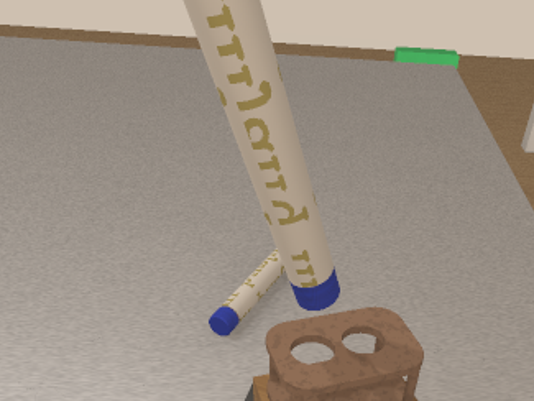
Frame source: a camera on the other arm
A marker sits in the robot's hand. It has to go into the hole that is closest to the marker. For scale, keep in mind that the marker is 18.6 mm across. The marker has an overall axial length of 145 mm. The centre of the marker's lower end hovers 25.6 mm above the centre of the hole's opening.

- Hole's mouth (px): [312, 349]
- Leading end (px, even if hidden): [318, 295]
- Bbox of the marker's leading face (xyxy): [299, 280, 338, 310]
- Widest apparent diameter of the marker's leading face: 40 px
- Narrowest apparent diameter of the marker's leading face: 29 px
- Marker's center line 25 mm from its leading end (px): [303, 250]
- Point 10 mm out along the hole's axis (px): [313, 331]
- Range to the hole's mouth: 25.4 cm
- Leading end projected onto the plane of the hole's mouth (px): [315, 343]

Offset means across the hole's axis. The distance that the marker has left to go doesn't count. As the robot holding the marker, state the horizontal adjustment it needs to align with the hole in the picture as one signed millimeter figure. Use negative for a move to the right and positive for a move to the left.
+1.2 mm

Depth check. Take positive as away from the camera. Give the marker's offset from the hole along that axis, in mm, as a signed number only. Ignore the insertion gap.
+4.4

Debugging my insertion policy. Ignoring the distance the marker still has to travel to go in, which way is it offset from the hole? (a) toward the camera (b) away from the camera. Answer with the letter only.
b

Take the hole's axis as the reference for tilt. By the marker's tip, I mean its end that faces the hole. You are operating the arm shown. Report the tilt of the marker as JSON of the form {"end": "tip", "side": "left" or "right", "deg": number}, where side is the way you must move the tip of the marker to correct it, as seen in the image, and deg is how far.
{"end": "tip", "side": "left", "deg": 15}

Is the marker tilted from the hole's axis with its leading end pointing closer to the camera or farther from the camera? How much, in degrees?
12° farther

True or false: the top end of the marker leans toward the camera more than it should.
True
